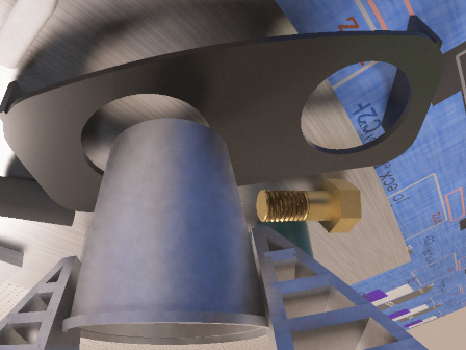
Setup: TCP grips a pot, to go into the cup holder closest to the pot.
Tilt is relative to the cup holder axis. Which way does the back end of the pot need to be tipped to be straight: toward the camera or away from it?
The back end needs to be tipped toward the camera.
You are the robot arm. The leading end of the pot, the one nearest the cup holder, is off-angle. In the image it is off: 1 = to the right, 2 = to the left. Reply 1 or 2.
1
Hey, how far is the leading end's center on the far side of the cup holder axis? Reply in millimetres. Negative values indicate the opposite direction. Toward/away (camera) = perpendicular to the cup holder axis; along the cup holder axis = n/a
-11
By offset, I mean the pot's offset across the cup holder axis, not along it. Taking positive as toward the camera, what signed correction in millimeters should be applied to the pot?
-11 mm
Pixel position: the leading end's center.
(169, 156)
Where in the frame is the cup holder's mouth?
(146, 145)
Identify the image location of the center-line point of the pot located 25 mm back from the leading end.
(168, 236)
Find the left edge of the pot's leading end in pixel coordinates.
(111, 157)
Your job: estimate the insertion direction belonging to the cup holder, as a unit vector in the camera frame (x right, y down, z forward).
[-0.08, -0.87, 0.49]
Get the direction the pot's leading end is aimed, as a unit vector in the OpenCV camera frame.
[0.00, -0.93, 0.37]
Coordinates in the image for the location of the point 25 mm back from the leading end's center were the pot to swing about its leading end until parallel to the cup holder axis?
(176, 230)
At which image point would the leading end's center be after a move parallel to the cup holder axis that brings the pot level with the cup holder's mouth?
(165, 121)
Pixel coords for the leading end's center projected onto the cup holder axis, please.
(147, 180)
